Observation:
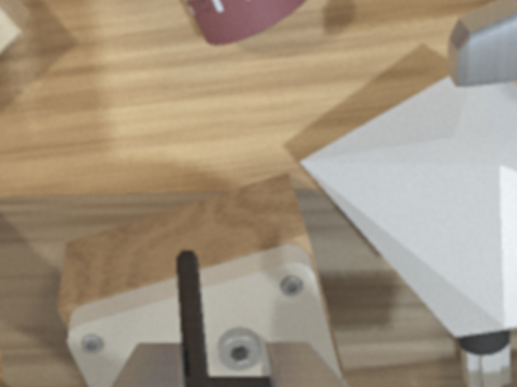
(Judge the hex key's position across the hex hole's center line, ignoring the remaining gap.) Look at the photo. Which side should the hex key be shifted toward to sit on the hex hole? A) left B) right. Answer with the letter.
B
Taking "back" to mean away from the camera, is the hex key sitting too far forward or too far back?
too far forward
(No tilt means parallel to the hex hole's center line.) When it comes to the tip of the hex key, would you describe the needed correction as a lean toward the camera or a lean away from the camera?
Away
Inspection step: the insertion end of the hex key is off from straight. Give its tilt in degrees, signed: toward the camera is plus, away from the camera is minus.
9°
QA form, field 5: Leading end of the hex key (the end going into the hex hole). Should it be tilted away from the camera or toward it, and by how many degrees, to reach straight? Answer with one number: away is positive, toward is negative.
9°
